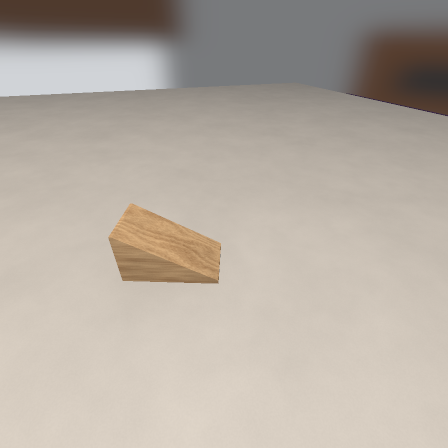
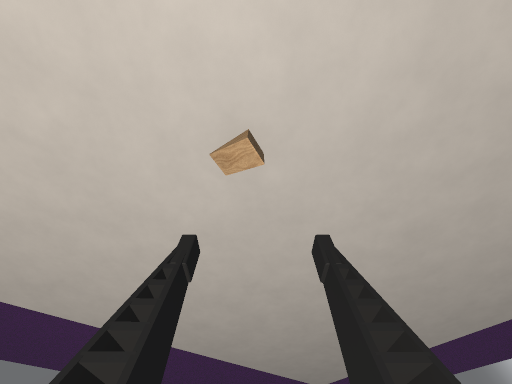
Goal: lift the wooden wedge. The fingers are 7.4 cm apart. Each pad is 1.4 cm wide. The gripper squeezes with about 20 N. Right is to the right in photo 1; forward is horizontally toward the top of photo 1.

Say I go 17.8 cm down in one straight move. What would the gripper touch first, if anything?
The wooden wedge
